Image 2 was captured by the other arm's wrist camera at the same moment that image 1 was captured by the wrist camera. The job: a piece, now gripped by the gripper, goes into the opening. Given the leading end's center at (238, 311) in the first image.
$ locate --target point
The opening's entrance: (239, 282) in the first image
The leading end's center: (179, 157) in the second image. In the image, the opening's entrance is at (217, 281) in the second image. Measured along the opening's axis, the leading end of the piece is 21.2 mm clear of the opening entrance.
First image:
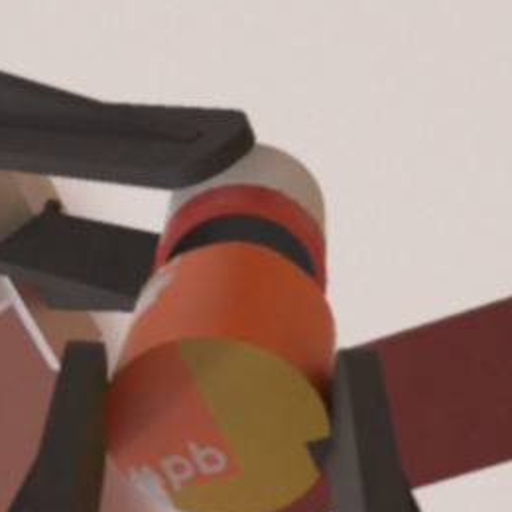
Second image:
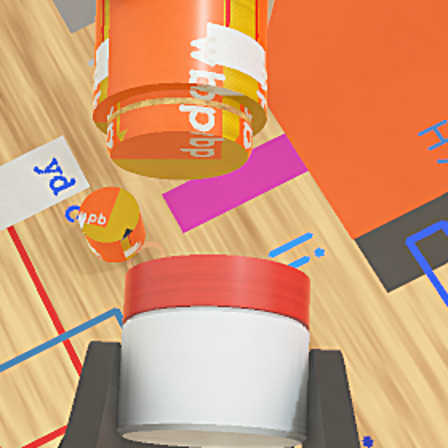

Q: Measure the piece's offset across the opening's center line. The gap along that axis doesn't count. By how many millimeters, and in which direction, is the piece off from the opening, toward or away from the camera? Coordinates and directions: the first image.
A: 7.7 mm toward the camera
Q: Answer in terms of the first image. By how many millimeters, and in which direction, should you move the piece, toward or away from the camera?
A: 7.7 mm away from the camera
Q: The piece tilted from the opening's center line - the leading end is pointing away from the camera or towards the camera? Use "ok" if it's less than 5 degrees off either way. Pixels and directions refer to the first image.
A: ok
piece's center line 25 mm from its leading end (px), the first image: (216, 418)
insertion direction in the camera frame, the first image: [0.10, -0.58, 0.81]
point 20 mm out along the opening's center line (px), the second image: (221, 156)
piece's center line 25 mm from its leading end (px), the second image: (181, 8)
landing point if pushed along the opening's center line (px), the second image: (173, 286)
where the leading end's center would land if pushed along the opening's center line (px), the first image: (245, 239)
